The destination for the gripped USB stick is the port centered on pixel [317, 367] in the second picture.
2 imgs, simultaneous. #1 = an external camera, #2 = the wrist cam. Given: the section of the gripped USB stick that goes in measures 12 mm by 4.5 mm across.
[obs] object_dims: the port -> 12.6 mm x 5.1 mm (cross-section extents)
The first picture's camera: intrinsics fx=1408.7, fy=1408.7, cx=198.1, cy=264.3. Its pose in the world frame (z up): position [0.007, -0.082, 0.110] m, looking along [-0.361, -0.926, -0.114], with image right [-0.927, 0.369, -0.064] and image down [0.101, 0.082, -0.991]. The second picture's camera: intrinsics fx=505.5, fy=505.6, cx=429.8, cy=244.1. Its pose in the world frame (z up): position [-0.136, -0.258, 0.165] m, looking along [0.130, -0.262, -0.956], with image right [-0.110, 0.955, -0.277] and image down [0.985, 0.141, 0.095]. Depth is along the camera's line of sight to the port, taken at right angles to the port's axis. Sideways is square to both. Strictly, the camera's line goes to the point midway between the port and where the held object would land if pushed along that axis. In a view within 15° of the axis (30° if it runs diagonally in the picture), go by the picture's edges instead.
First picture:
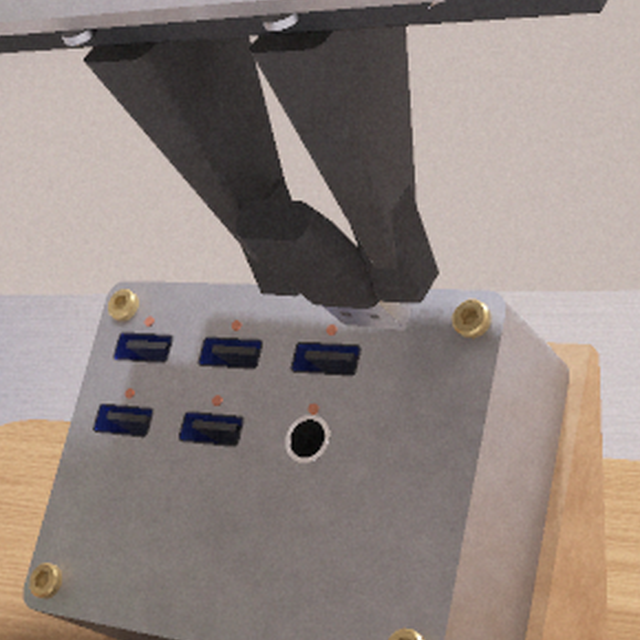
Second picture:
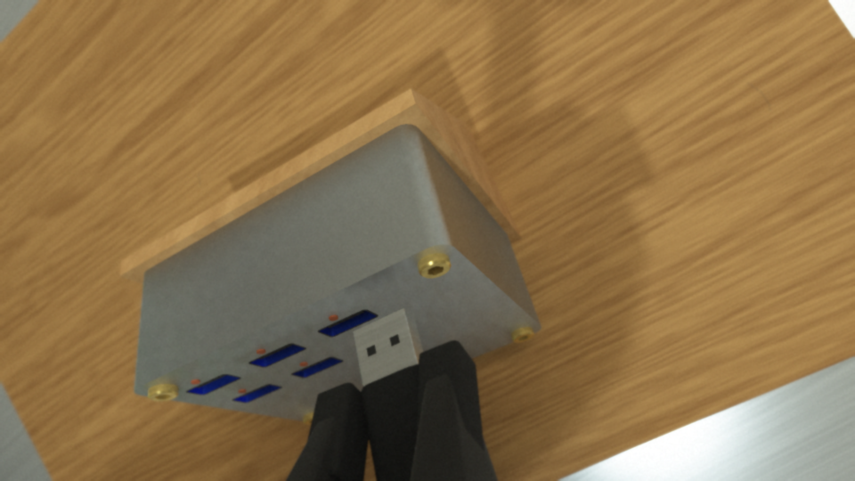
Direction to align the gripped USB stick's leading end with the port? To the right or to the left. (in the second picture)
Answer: left
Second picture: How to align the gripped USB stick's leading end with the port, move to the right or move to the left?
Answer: left
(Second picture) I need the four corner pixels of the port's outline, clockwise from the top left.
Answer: (291, 374), (330, 357), (342, 361), (304, 377)
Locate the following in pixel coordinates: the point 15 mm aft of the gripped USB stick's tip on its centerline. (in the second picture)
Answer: (399, 394)
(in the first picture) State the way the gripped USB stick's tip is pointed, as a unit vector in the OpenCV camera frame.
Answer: [0.50, 0.40, 0.77]
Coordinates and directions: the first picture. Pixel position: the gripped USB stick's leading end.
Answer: (377, 315)
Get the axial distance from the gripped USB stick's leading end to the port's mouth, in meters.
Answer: 0.006
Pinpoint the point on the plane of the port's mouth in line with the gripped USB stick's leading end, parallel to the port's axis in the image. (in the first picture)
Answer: (393, 329)
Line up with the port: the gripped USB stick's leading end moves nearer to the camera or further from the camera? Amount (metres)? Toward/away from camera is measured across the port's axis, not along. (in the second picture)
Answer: 0.035 m further
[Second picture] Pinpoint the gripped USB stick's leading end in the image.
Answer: (383, 322)
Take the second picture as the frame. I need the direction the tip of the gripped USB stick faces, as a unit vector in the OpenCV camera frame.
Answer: [-0.25, -0.81, 0.53]
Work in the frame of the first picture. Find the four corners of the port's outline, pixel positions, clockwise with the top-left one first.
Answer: (186, 413), (243, 418), (236, 445), (179, 439)
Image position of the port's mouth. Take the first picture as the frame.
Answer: (210, 429)
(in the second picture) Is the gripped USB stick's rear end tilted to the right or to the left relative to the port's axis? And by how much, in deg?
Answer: 1 degree right
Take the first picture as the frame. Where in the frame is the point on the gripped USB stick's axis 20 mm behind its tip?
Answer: (326, 268)
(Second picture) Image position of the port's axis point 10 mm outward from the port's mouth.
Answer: (321, 405)
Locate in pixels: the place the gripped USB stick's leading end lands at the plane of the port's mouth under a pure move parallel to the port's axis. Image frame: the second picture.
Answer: (377, 294)
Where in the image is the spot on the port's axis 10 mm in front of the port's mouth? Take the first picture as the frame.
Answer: (181, 411)
